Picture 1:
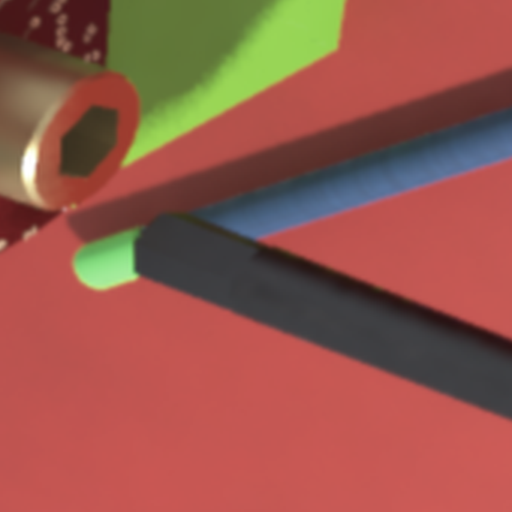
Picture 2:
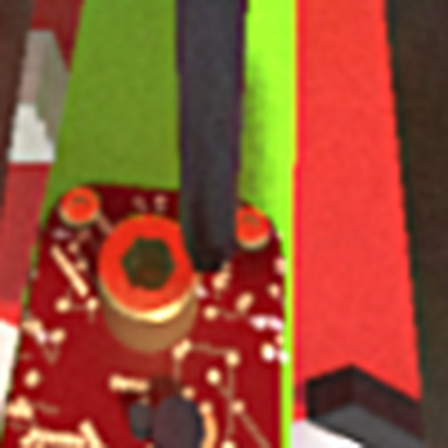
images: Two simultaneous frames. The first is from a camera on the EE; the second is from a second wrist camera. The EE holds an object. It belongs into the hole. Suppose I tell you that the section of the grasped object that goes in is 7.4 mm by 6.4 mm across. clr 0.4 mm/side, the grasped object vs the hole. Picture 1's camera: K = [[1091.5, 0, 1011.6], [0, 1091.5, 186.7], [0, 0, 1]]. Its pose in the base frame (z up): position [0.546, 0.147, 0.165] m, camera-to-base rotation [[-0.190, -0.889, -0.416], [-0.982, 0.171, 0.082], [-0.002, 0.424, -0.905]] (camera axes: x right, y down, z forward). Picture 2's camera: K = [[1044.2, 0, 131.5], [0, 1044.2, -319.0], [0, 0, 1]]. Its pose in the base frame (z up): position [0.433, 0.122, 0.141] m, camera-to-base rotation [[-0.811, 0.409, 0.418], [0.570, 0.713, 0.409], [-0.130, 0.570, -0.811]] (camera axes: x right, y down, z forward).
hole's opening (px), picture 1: [89, 142]
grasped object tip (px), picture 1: [156, 241]
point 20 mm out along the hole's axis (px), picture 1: [309, 215]
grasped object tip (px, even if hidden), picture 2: [208, 248]
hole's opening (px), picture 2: [148, 263]
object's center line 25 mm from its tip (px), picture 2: [209, 160]
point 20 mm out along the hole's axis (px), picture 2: [145, 183]
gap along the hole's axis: 6.9 mm
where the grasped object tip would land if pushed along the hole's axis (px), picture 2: [207, 274]
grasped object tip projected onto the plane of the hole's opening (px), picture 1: [80, 216]
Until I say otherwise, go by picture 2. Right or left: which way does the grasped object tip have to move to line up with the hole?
left
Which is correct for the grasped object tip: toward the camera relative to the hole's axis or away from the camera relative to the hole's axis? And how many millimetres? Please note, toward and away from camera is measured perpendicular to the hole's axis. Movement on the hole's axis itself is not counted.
1.3 mm toward
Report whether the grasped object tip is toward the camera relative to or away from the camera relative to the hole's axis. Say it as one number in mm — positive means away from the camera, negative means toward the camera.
-1.3
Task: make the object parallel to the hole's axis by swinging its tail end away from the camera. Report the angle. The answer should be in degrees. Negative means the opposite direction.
5
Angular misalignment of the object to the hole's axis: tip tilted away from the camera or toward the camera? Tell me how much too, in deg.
5° away
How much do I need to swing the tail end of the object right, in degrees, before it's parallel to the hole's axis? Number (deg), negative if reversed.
1
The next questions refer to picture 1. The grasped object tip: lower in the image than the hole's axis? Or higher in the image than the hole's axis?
lower
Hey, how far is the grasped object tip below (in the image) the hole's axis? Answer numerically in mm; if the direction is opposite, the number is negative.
6.8
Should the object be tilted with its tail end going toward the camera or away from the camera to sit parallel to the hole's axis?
away
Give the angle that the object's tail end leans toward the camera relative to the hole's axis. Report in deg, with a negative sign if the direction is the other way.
4
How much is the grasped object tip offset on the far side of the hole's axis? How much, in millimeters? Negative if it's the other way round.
4.7
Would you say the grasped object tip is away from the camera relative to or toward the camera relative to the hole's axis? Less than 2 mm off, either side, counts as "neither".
away
